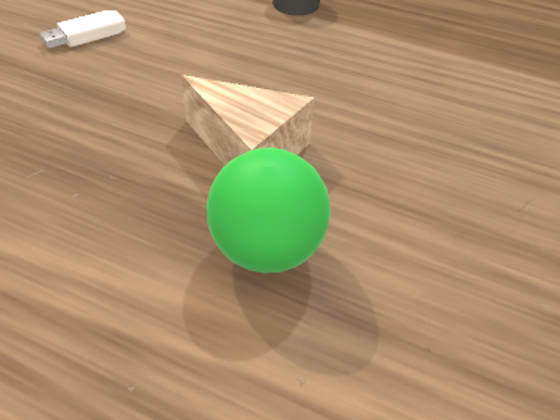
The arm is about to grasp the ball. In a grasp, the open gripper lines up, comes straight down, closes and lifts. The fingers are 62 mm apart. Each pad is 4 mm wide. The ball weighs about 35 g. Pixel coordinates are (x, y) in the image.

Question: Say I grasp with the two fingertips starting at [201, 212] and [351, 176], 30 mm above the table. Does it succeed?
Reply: Yes
